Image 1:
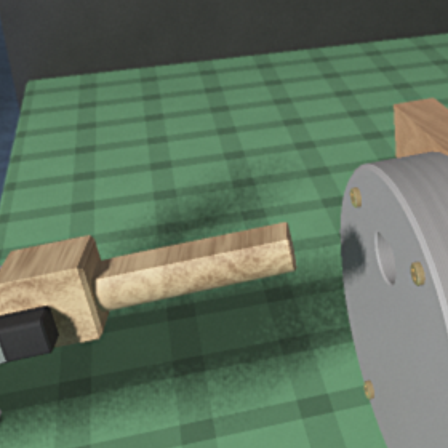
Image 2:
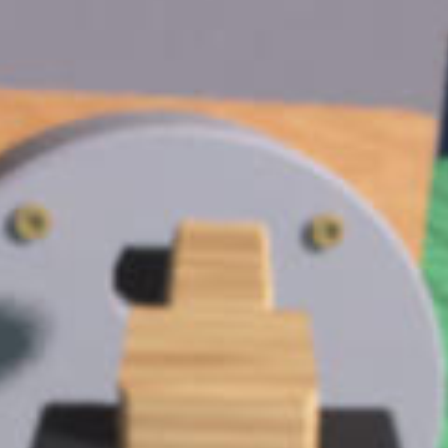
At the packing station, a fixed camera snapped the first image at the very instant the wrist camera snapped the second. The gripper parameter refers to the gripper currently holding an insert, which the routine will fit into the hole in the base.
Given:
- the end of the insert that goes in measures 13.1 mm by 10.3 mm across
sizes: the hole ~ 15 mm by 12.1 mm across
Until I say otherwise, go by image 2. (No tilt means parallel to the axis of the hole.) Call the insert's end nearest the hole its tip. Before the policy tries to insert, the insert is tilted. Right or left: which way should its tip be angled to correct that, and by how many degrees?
Left, 13 degrees
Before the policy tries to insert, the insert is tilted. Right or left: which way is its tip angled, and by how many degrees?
Right, 13 degrees
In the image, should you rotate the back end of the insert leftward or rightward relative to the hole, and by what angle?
Rightward, 13°
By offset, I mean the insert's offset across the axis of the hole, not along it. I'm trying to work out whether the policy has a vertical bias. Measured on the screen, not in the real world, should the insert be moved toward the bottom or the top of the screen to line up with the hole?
Bottom
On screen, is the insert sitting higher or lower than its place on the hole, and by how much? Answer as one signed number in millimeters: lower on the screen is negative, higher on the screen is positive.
+10.4 mm
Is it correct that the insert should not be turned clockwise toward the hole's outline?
No
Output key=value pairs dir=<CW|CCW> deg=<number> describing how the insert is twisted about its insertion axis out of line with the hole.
dir=CCW deg=4
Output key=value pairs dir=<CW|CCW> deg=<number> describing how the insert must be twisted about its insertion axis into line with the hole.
dir=CW deg=4
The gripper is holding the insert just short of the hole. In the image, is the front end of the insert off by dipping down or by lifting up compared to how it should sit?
up
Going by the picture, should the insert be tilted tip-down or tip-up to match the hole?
tip-down
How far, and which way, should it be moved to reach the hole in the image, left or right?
3.8 mm left
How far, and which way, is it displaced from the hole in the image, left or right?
3.8 mm right
